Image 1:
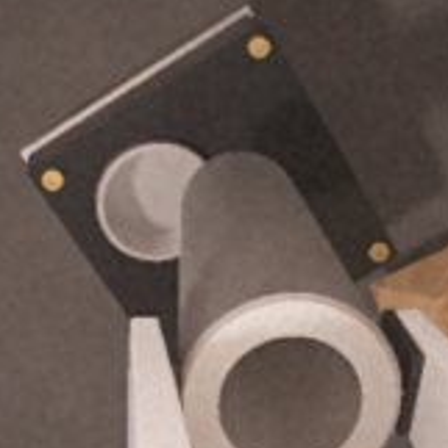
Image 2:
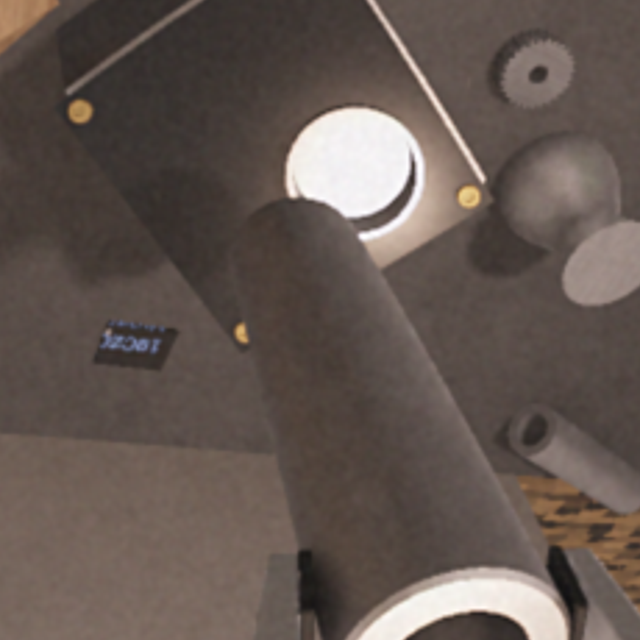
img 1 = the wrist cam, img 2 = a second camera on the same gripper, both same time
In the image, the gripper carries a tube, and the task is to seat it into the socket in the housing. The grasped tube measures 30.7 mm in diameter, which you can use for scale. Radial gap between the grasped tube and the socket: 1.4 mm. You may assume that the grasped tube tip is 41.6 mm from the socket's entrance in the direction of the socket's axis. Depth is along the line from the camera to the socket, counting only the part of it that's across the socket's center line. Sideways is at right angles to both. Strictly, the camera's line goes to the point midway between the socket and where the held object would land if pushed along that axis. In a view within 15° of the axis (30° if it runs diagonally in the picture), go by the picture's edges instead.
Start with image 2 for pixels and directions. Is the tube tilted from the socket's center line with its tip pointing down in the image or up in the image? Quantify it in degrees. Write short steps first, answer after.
Tip at (295, 258)
50 mm back along its center line: (337, 361)
If it were straight, that would be at (298, 343)
The difference has a component of 19.9 px down in the image
At about 4.96 px/mm, that's 19.9 / 4.96 = 4.0 mm
Its back end leans asin(4.0 / 50) = 5° that way, so its tip points up in the image
Answer: up, 5°
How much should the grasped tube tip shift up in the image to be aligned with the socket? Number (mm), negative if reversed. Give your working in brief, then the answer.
Tip at (295, 258), socket at (355, 175)
Gap along the axis ≈ 41.6 mm
Pushed straight in, it lands at (294, 211)
Its miss has a component of 35.8 px down in the image
Scale that way ≈ 3.57 px/mm
Offset = 35.8 / 3.57 = 10.0 mm
Answer: 10.0
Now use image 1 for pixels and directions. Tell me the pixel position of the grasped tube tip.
(239, 209)
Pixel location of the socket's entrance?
(158, 203)
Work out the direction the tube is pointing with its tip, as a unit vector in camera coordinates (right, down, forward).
[0.14, -0.17, 0.98]
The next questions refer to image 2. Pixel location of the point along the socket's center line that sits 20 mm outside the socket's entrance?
(360, 193)
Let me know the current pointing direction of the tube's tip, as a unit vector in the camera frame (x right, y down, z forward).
[-0.17, -0.58, 0.80]
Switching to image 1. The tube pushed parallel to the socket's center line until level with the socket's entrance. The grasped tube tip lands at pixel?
(212, 170)
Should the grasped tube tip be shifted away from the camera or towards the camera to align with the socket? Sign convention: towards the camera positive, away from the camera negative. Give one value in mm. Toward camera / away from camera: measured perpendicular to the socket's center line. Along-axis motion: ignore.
-0.8
